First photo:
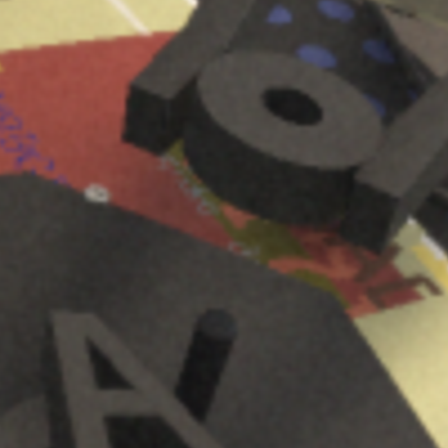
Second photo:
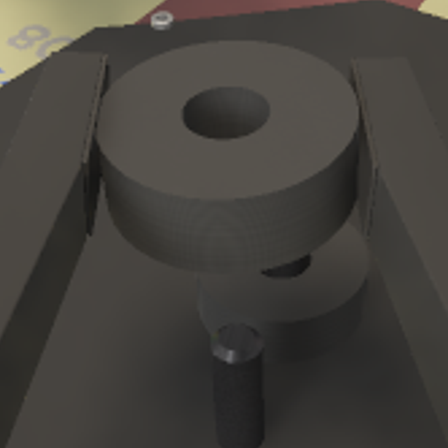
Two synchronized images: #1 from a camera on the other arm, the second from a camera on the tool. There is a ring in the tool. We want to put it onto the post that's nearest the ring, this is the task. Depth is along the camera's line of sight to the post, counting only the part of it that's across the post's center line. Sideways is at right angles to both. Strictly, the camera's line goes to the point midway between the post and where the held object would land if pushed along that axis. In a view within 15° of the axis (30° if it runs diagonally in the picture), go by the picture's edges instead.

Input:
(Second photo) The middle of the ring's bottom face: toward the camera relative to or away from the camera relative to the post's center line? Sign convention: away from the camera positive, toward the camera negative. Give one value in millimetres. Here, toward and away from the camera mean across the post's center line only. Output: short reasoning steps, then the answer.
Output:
The second photo: lower end at (231, 186), post at (236, 337)
The first photo: lower end at (272, 164), post at (219, 318)
Let g be the gap along the axis, d the offset away from the second photo's camera, and s the offset to the right in the second photo
s ≈ 0.2 mm
In the second photo it looks 21.0 mm out along the axis: 0.64 g + 0.77 d = 21.0
In the first photo it looks 29.5 mm out along the axis: 0.75 g - 0.65 d + 0.15 s = 29.5
Solving: g = 36.6 mm, d = -3.1 mm
So: -3.1
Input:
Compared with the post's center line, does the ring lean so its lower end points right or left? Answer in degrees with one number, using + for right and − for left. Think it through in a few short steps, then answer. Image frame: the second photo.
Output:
Lower end at (231, 186)
10 mm back along its center line: (227, 130)
If it were straight, that would be at (229, 130)
The difference has a component of 2.3 px left
At about 7.65 px/mm, that's 2.3 / 7.65 = 0.3 mm
Its upper end leans asin(0.3 / 10) = 2° that way, so its lower end points right
So: 2
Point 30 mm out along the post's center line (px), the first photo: (257, 201)
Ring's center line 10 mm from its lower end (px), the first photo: (287, 119)
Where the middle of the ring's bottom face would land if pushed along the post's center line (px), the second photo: (238, 353)
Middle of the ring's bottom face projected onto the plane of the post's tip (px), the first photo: (225, 309)
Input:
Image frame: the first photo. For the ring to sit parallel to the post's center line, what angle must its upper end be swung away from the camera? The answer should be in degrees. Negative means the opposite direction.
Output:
0
